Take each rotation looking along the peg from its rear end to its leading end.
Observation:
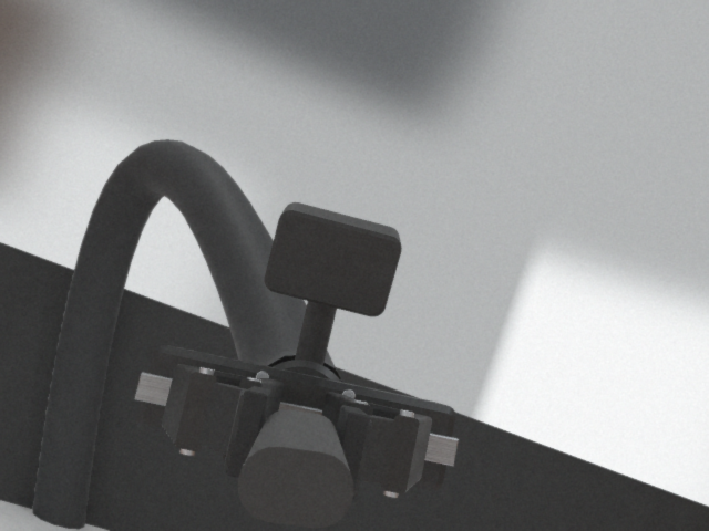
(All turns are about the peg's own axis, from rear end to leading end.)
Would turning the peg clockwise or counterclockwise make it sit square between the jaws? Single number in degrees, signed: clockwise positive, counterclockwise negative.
-4
